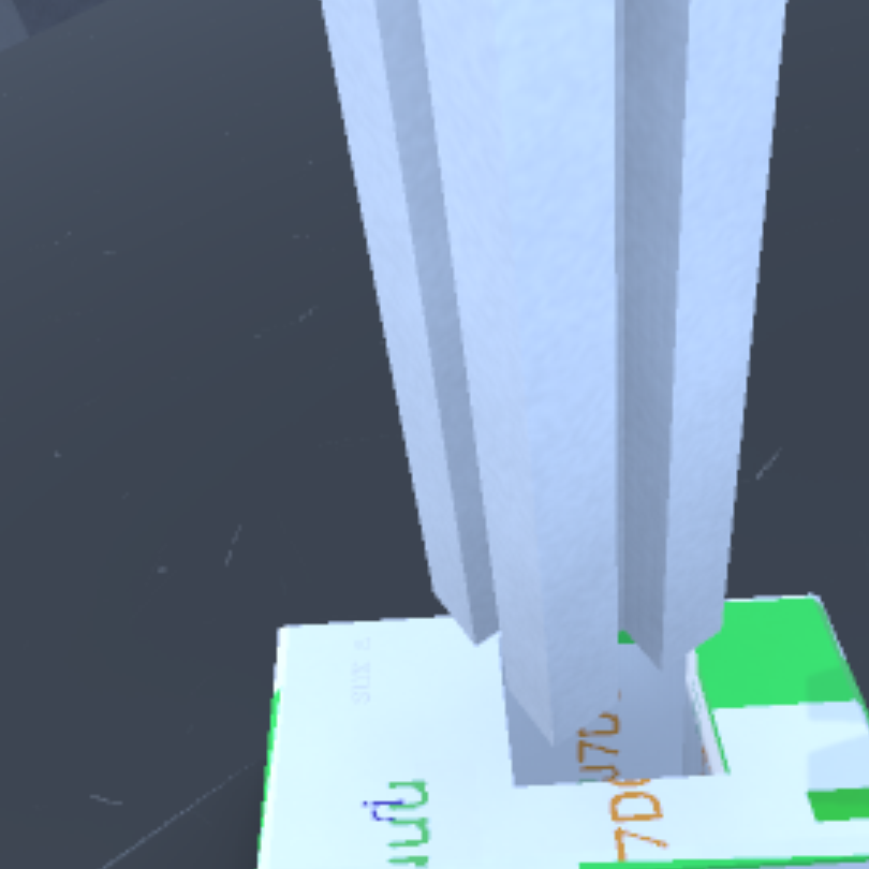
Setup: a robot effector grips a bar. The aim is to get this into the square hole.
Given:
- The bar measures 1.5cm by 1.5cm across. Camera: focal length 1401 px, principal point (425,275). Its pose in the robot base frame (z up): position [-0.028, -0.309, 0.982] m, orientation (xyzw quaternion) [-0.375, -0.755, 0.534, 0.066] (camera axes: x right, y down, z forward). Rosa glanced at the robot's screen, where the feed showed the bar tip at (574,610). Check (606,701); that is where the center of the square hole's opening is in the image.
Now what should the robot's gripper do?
Tilt the bar's tail end 20 degrees away from the camera, pivoting on its tip. Turn it 30 degrees clockwise, as seen from its tail end. Move the bar 2 mm right and 1 mm away from the camera. Then push it straight in.
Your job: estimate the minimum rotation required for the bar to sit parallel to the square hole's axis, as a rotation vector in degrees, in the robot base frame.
[12, -15, 5]
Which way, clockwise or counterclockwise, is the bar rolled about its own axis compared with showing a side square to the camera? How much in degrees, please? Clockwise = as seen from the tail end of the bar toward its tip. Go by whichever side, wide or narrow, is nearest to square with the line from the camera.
35 degrees counterclockwise
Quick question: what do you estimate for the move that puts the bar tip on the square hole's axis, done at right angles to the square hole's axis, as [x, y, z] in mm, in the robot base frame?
[-2.5, 0.9, -0.6]
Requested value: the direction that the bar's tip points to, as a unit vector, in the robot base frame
[-0.10, -0.38, -0.92]
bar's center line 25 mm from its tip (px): (564,402)
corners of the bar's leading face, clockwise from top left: (433,592), (592,491), (721,629), (554,747)
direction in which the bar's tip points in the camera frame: [0.10, 0.68, 0.73]
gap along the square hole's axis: 10 mm
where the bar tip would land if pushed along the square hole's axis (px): (574,712)
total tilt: 20 degrees
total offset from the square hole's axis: 3 mm
